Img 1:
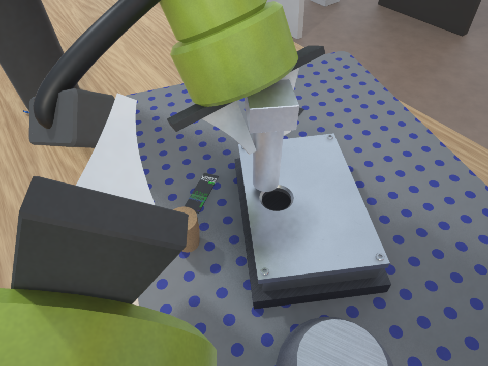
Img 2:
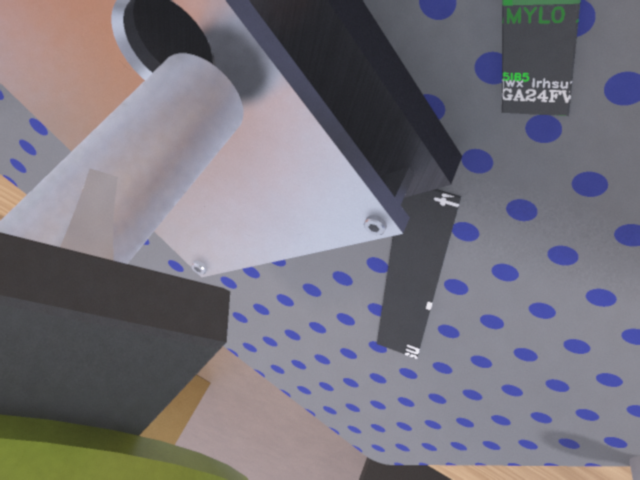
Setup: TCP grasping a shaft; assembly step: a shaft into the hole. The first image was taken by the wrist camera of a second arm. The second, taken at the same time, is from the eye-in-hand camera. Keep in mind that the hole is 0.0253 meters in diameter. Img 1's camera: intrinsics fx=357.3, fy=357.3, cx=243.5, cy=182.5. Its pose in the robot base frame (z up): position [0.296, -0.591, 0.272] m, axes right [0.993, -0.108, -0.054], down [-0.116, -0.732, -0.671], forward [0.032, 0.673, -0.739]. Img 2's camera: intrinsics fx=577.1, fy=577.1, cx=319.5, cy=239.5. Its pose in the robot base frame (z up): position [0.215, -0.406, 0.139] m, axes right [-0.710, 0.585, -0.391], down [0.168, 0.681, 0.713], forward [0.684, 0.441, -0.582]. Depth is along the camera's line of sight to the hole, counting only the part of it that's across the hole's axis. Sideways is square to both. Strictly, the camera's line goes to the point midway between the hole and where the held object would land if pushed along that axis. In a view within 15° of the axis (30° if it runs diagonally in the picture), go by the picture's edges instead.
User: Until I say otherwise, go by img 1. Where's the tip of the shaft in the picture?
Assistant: (265, 181)
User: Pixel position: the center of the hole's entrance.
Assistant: (276, 197)
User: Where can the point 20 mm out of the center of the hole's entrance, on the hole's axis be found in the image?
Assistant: (276, 181)
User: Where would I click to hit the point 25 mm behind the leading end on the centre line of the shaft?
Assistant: (266, 160)
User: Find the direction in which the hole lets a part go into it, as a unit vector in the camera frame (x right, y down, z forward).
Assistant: [0.05, 0.67, 0.74]
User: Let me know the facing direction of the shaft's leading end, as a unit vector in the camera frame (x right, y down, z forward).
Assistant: [0.01, 0.68, 0.73]
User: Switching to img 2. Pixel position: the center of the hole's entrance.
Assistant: (163, 48)
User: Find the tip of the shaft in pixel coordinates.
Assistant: (202, 95)
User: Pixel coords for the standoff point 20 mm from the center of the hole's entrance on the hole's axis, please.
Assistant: (114, 94)
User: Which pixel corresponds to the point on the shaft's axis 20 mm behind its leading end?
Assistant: (153, 148)
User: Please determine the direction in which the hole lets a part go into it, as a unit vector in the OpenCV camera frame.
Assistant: [0.39, -0.71, 0.58]
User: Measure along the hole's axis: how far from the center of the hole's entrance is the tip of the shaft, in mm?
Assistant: 7 mm
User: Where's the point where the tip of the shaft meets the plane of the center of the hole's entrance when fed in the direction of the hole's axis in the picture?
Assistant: (216, 80)
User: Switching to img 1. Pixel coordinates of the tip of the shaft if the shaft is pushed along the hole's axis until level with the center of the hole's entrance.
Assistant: (265, 187)
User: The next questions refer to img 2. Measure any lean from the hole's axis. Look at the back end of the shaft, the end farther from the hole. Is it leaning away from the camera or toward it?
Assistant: Away
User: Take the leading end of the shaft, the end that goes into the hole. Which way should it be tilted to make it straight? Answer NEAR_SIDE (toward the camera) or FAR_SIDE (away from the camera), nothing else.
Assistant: FAR_SIDE
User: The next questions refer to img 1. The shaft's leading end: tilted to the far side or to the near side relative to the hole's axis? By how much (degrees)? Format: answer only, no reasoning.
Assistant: 1 degree to the near side
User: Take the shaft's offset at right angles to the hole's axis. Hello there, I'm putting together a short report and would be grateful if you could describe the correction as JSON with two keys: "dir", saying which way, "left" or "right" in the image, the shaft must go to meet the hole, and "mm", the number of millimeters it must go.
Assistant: {"dir": "right", "mm": 9}
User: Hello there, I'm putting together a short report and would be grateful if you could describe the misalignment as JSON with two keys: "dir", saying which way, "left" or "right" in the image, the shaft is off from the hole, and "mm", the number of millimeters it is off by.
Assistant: {"dir": "left", "mm": 9}
